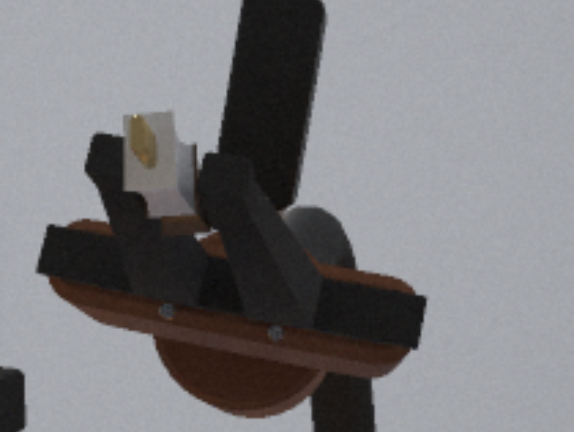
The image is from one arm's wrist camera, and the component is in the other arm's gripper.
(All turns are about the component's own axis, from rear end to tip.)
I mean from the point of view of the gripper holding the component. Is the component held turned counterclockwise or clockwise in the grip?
Clockwise
